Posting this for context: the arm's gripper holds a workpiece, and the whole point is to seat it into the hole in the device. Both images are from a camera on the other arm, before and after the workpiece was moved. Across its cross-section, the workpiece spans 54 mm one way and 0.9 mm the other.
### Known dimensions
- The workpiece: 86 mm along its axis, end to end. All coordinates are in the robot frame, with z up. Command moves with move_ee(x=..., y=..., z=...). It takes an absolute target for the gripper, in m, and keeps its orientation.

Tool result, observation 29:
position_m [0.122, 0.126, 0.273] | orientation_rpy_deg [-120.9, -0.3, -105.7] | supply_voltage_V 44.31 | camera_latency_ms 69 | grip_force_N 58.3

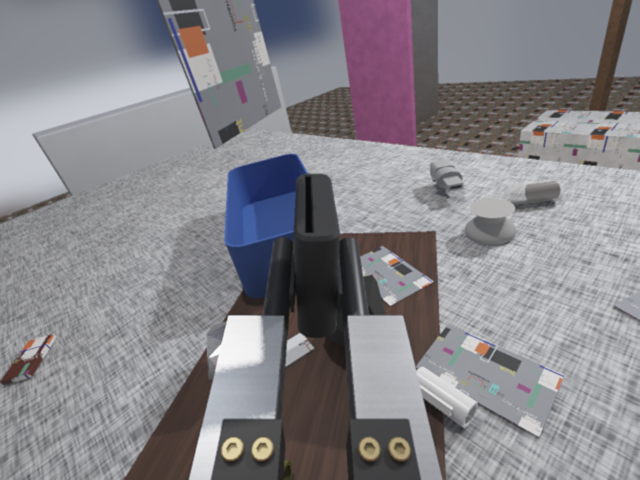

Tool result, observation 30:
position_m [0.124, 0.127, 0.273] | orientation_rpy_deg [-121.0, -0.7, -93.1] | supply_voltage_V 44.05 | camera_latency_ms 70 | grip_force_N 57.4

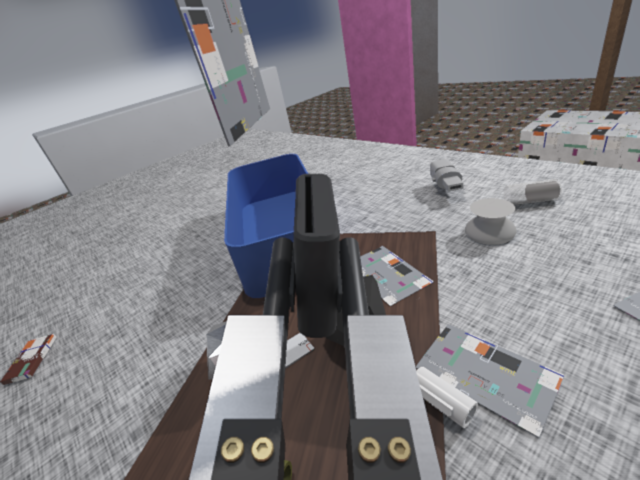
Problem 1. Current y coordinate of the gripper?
0.127

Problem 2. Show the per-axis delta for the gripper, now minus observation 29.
[0.002, 0.001, 0.000]
